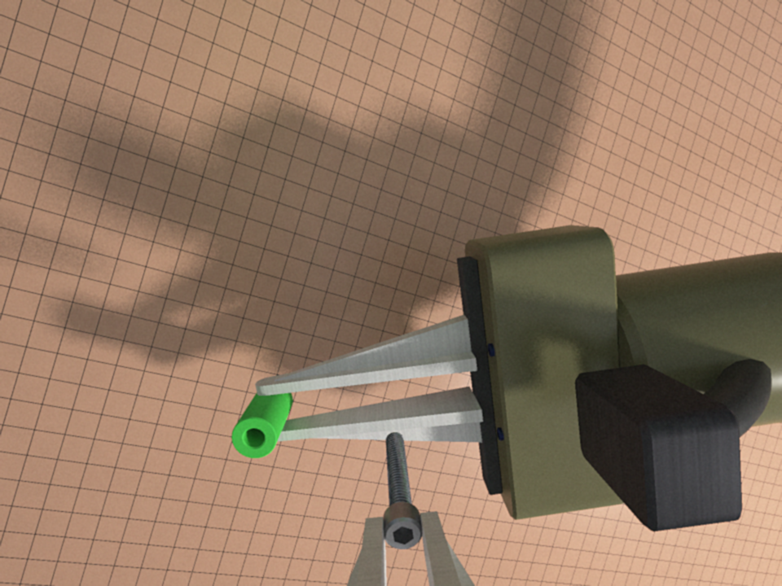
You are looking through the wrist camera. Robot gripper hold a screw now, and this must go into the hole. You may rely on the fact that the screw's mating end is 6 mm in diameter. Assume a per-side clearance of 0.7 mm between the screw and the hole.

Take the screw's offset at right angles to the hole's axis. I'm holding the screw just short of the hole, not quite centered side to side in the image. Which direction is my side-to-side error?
Rightward.

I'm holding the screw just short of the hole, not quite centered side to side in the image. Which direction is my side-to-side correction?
Leftward.

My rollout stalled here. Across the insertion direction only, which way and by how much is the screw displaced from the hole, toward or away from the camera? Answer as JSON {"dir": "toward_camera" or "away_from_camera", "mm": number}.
{"dir": "toward_camera", "mm": 19.6}

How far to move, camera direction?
19.6 mm away from the camera.

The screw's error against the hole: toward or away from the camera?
Toward

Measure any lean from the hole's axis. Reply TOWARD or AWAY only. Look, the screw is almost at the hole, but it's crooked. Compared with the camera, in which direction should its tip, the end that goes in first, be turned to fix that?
AWAY

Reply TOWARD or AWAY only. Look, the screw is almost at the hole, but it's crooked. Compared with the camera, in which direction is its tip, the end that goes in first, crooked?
TOWARD

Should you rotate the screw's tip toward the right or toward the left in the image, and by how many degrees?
Toward the right, 2°

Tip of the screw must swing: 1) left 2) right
2

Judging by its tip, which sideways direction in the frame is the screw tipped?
Left
